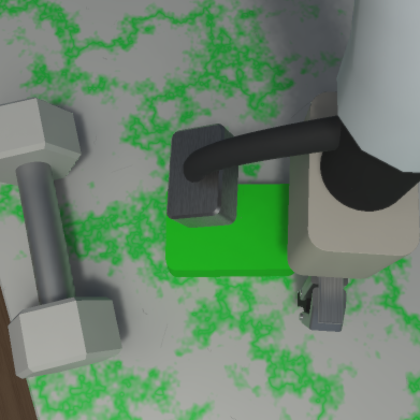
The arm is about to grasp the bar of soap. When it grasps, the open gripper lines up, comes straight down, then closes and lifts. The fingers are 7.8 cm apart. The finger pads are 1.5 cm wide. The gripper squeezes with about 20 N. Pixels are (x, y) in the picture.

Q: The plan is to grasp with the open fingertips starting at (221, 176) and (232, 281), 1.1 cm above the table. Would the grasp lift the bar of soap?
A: Yes
